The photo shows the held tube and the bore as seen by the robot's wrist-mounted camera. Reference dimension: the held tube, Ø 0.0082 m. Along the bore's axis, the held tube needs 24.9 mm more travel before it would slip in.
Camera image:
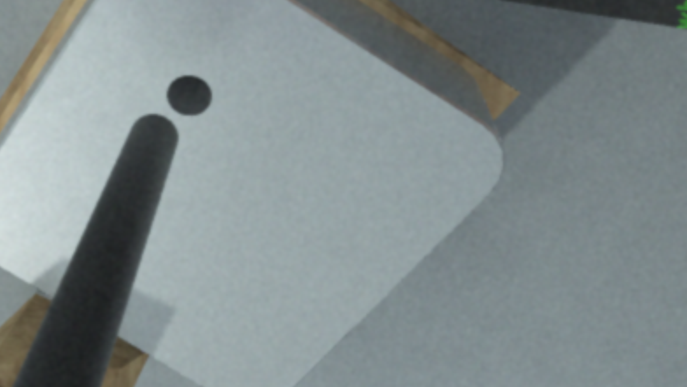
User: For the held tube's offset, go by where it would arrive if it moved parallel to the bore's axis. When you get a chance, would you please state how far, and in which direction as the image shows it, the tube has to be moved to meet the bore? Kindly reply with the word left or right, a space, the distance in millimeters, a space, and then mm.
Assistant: right 5 mm

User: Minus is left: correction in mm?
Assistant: 5 mm

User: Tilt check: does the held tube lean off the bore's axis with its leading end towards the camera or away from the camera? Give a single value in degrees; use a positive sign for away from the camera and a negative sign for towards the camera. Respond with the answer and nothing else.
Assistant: 8

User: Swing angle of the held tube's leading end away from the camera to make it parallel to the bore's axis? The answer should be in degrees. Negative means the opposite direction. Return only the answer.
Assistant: -8

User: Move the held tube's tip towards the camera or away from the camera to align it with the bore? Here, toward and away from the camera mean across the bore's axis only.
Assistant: Away

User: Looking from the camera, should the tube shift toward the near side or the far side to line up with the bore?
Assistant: Far side

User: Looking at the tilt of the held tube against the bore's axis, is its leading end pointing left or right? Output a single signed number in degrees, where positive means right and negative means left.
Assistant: 3

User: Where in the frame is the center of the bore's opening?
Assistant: [189, 95]

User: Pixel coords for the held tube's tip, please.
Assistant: [154, 137]

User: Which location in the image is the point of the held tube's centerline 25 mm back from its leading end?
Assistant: [131, 196]

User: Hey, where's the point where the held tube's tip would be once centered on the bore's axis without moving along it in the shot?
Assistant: [177, 160]

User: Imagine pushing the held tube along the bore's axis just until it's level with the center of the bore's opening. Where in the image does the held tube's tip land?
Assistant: [168, 74]
